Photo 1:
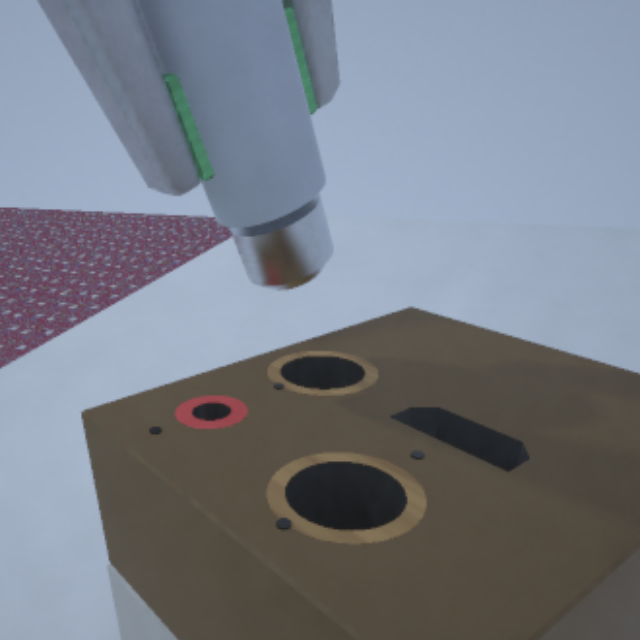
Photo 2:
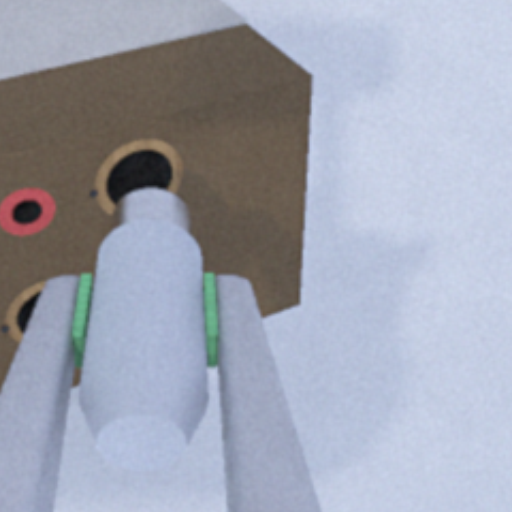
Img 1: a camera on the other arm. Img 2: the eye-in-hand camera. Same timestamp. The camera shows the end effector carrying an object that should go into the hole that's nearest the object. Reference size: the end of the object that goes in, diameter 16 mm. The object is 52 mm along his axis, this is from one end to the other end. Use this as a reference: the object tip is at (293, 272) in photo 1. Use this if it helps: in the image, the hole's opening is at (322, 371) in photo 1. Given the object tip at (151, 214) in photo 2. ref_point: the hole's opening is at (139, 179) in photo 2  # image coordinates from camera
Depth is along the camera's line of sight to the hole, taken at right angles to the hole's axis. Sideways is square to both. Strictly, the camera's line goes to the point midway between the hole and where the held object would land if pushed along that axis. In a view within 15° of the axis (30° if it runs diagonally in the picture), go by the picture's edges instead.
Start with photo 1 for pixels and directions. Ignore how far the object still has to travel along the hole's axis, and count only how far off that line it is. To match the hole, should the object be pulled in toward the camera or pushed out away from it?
Pulled in
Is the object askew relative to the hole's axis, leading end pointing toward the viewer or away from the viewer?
Away
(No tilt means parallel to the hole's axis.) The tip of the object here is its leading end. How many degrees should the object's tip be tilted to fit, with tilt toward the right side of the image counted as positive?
-17°
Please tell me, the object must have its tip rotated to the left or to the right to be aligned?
To the left.
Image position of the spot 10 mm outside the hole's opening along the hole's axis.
(324, 321)
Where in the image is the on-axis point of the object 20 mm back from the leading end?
(257, 160)
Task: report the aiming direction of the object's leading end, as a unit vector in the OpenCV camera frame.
[0.33, 0.67, 0.66]
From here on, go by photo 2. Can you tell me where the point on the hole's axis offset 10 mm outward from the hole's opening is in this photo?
(154, 204)
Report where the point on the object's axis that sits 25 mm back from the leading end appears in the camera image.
(148, 303)
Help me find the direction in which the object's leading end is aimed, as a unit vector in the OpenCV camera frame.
[0.00, -0.51, 0.86]
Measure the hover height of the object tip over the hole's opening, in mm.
19 mm
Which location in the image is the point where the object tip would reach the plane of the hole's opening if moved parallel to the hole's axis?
(123, 166)
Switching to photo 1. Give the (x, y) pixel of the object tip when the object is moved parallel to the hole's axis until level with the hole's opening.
(292, 368)
